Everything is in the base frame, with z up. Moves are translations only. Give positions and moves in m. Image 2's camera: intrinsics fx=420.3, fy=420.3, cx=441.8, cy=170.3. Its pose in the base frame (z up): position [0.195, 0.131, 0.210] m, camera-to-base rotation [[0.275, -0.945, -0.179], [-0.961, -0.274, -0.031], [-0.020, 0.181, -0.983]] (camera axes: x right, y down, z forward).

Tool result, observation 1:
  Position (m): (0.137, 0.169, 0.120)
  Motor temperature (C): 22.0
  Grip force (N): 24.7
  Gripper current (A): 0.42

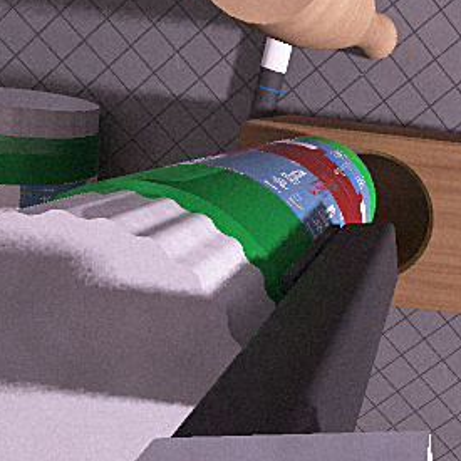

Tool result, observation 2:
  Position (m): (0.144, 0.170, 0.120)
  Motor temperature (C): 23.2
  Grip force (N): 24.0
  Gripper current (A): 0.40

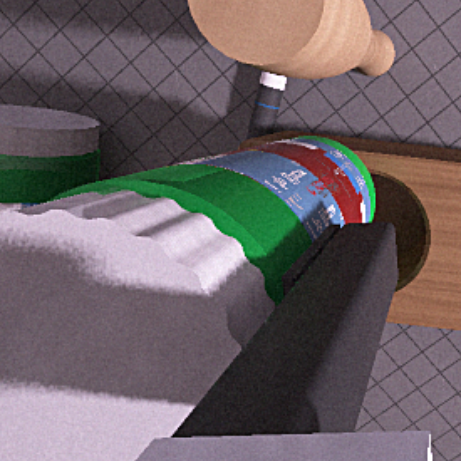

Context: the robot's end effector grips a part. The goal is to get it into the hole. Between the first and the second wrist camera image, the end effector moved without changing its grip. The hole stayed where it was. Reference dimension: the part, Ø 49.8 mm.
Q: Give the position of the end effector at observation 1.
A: (0.137, 0.169, 0.120)
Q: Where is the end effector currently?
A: (0.144, 0.170, 0.120)
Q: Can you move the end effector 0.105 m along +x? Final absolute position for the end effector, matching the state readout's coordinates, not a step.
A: (0.249, 0.170, 0.120)
